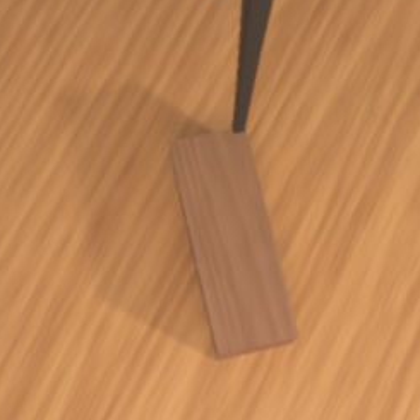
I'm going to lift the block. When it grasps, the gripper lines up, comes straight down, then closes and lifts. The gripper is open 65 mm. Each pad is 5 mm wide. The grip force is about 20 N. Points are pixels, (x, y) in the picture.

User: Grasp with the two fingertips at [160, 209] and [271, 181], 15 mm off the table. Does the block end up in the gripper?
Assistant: Yes.
